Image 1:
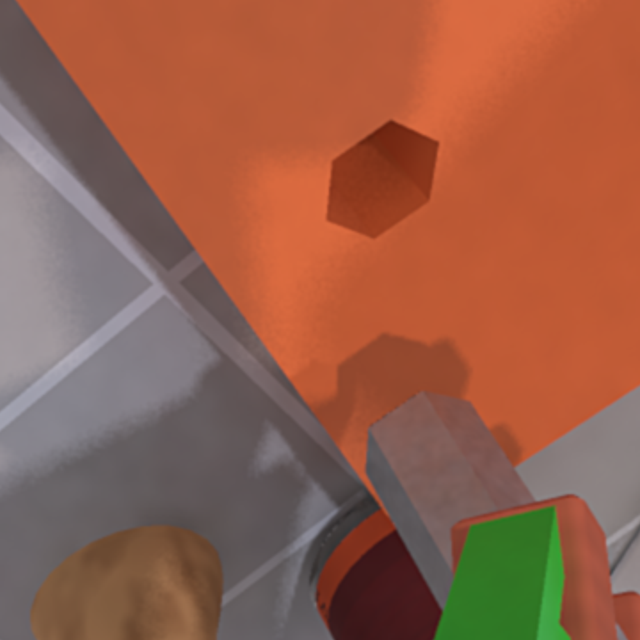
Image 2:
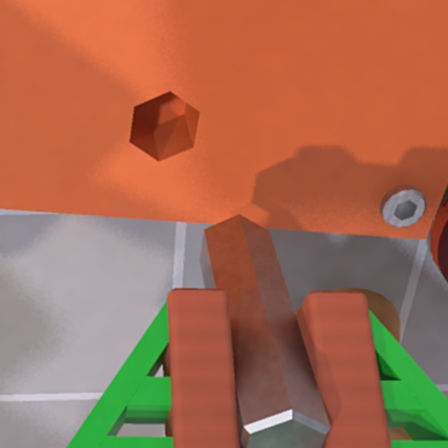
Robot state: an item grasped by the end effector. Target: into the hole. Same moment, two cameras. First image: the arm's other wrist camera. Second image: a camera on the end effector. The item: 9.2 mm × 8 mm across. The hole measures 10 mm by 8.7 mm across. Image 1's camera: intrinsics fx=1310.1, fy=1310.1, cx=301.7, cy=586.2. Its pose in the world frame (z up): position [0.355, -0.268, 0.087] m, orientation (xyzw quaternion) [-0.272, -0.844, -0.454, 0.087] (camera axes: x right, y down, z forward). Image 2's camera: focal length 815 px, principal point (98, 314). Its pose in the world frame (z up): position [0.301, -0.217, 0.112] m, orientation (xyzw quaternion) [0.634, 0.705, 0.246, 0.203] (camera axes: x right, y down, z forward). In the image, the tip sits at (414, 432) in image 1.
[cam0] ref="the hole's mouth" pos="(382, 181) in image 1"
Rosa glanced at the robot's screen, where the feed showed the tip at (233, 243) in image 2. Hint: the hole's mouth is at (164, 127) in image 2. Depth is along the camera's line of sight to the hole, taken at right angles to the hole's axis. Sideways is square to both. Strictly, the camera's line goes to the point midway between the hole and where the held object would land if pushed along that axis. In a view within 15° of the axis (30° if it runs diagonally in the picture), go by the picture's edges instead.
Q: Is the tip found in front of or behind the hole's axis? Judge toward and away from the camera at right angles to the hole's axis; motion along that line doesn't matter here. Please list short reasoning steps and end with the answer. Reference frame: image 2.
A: Image 2: tip at (233, 243), hole at (164, 127)
Image 1: tip at (414, 432), hole at (382, 181)
Let g be the gap along the axis, d the offset away from image 2's camera, and s the offset to the right in image 2
s ≈ 4.7 mm
In image 2 it looks 15.7 mm out along the axis: 0.42 g + 0.91 d - 0.05 s = 15.7
In image 1 it looks 15.1 mm out along the axis: 0.68 g + 0.18 d + 0.71 s = 15.1
Solving: g = 14.4 mm, d = 10.9 mm
Answer: behind
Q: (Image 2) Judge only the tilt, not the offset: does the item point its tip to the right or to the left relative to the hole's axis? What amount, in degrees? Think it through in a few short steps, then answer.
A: Tip at (233, 243)
30 mm back along its center line: (276, 420)
If it were straight, that would be at (283, 412)
The difference has a component of 8.2 px to the left
At about 10.7 px/mm, that's 8.2 / 10.7 = 0.8 mm
Its tail end leans asin(0.8 / 30) = 2° that way, so its tip points to the right
Answer: right, 2°
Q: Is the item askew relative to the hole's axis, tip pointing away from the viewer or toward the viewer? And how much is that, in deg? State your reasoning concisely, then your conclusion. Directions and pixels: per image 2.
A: Tip at (233, 243)
30 mm back along its center line: (276, 420)
If it were straight, that would be at (283, 412)
The difference has a component of 6.8 px away from the viewer
At about 7.39 px/mm, that's 6.8 / 7.39 = 0.9 mm
Its tail end leans asin(0.9 / 30) = 2° that way, so its tip points toward the viewer
Answer: toward, 2°
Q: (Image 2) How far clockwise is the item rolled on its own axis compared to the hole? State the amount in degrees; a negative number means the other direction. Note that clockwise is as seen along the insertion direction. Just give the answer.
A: -4
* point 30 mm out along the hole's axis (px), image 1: (594, 449)
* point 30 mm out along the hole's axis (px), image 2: (191, 250)
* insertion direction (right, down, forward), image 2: [-0.03, -0.60, 0.80]
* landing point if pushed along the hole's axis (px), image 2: (216, 187)
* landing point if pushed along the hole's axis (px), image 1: (333, 313)
